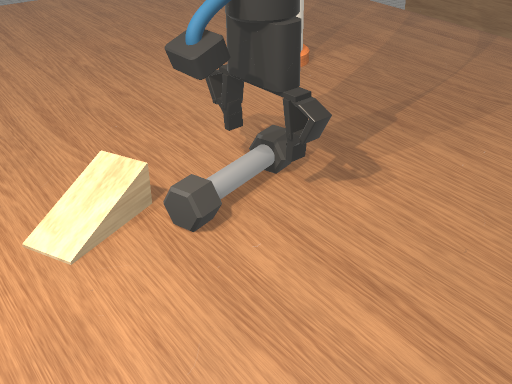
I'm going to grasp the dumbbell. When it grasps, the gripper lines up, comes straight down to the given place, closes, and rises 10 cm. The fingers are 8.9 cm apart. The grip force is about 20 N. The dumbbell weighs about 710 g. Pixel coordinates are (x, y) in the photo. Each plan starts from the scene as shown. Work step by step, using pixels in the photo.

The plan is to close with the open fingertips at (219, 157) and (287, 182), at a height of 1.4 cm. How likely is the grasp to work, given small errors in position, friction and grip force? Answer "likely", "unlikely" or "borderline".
Way in: clear.
The fingers overlap it by 1.8 cm from their tips.
Width at the pads: 2.4 cm
Once gripped, the pads press on it head-on.
Weight: about 710 g
Center of mass: (236, 173), 2.6 cm horizontally from the middle of where it's gripped
The pads can hold that.
Answer: likely

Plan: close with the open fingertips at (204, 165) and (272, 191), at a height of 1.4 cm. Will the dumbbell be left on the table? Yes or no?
Way in: clear.
The fingers overlap it by 1.9 cm from their tips.
Width at the pads: 2.4 cm
Once gripped, the pads press on it head-on.
Weight: about 710 g
Center of mass: (236, 173), 0.4 cm horizontally from the middle of where it's gripped
The pads can hold that.
Answer: No

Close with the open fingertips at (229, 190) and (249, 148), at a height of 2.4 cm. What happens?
Way in: a finger hits the dumbbell at (258, 133).
Answer: A finger hits the dumbbell on the way in.

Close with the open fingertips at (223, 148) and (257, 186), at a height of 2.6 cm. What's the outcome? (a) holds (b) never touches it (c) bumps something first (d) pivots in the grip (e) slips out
Way in: clear.
The fingers overlap it by 0.6 cm from their tips.
They meet a corner or a slope.
That's too steep for friction to hold.
Answer: e

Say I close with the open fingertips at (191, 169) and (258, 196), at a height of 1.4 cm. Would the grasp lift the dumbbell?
Way in: clear.
The fingers overlap it by 1.9 cm from their tips.
Width at the pads: 2.4 cm
Once gripped, the pads press on it head-on.
Weight: about 710 g
Center of mass: (236, 173), 1.2 cm horizontally from the middle of where it's gripped
The pads can hold that.
Answer: Yes.
